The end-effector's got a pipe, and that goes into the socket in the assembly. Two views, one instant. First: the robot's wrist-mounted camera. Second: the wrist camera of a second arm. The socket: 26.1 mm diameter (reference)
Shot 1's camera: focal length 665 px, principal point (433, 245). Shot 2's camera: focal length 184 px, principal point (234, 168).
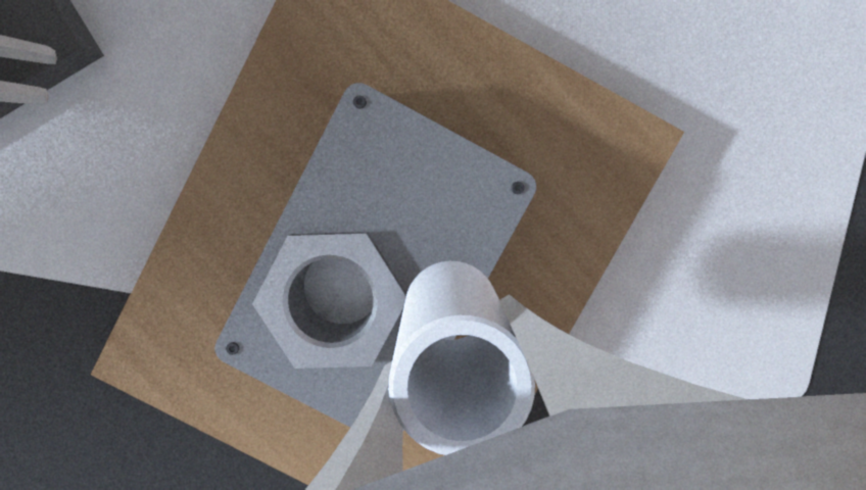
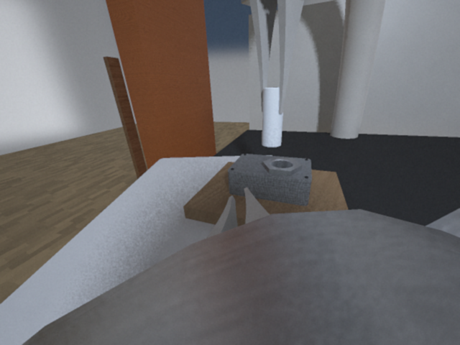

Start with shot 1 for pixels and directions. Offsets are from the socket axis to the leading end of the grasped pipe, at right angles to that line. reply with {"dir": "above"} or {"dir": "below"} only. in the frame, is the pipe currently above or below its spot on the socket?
{"dir": "above"}
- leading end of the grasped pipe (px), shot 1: (451, 306)
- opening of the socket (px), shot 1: (330, 301)
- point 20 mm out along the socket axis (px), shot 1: (318, 316)
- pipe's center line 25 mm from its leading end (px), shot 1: (453, 327)
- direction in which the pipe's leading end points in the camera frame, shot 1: [0.00, -0.11, 0.99]
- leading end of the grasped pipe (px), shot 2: (271, 144)
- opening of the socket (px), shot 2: (281, 163)
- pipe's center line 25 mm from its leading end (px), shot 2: (272, 125)
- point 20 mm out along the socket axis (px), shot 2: (282, 147)
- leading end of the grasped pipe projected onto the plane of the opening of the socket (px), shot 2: (270, 153)
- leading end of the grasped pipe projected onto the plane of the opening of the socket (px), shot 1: (450, 297)

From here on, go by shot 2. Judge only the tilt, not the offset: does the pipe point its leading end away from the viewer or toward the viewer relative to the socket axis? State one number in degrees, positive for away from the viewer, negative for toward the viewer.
0
